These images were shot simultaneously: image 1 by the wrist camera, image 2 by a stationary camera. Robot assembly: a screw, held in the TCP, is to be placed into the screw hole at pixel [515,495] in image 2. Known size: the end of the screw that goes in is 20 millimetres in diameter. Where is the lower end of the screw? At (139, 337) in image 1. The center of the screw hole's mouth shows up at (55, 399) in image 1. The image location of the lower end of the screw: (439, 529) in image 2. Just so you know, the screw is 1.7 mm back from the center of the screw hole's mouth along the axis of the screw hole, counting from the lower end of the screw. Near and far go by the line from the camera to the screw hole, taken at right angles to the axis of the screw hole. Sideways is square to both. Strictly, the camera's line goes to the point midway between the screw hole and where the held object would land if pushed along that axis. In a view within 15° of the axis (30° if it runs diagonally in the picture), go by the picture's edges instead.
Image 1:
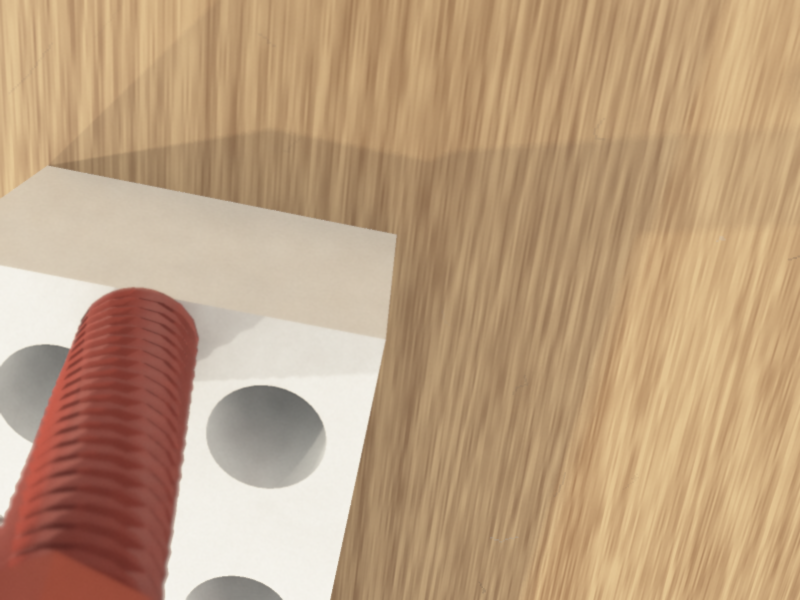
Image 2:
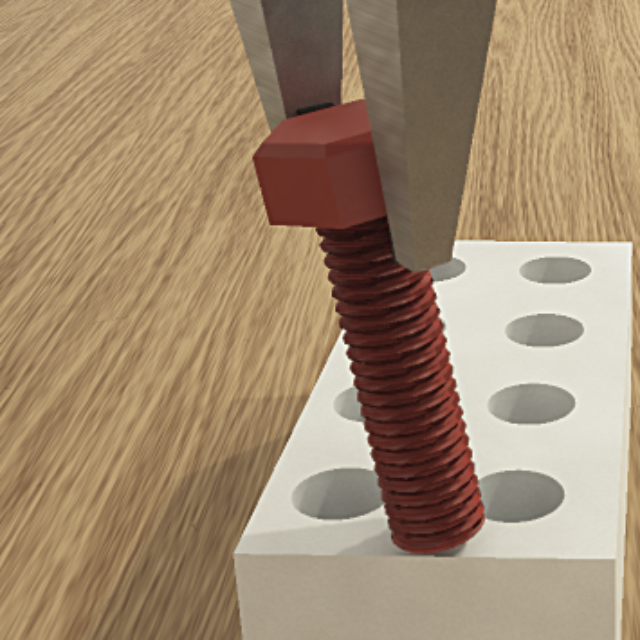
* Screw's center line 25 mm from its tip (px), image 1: (118, 420)
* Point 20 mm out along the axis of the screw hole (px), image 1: (7, 462)
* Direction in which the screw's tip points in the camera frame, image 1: [-0.13, -0.45, 0.89]
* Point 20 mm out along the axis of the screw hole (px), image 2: (512, 413)
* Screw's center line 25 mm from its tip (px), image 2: (414, 421)
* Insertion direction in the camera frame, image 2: [-0.01, 0.93, 0.36]
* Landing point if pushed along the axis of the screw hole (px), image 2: (439, 536)
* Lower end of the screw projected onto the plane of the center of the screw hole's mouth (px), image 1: (142, 333)
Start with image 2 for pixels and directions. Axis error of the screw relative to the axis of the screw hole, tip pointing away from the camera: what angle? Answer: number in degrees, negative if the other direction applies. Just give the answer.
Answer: -3
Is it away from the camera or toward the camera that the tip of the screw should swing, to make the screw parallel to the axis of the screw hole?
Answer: Away
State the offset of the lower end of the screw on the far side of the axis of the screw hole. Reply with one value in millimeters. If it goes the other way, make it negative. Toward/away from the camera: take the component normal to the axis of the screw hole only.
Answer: -14.1
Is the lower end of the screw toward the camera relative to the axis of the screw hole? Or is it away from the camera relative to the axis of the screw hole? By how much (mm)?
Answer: Toward, 14.1 mm
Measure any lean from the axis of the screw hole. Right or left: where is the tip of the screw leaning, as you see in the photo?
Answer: right
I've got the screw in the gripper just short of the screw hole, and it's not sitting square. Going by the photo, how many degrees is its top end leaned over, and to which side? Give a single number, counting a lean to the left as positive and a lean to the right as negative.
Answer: 9°
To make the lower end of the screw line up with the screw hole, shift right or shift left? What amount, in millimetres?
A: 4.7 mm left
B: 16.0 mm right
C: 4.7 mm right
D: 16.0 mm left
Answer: B
